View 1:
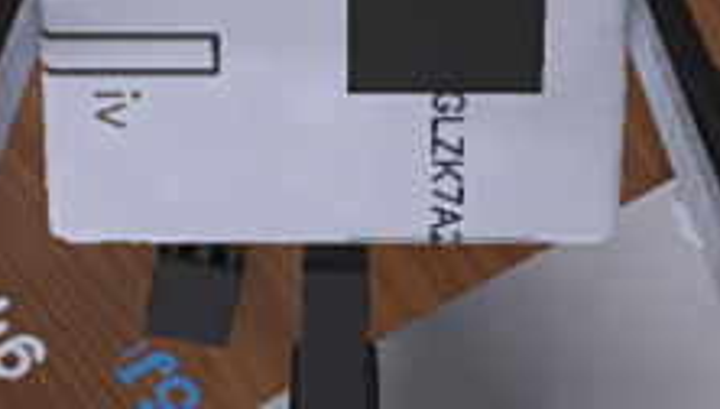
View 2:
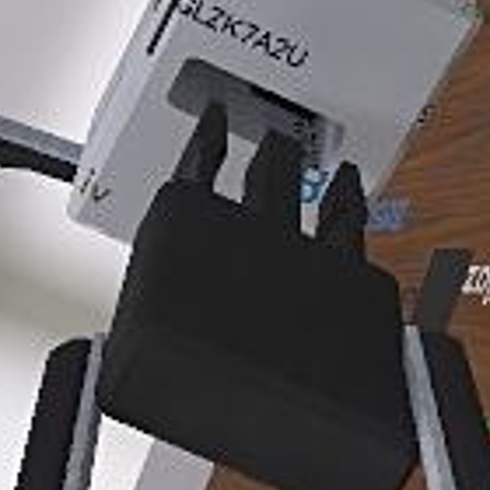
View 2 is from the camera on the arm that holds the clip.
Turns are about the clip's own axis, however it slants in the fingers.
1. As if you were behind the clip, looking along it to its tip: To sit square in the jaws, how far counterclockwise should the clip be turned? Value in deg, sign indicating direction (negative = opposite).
27.1
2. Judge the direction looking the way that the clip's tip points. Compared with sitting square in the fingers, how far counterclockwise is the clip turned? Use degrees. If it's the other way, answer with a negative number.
-27.1
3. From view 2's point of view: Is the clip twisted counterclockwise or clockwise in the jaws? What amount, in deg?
27.1° clockwise
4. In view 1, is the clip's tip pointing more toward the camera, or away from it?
toward
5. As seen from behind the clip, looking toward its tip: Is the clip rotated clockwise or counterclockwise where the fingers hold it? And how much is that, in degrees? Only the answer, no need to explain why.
27.1° clockwise
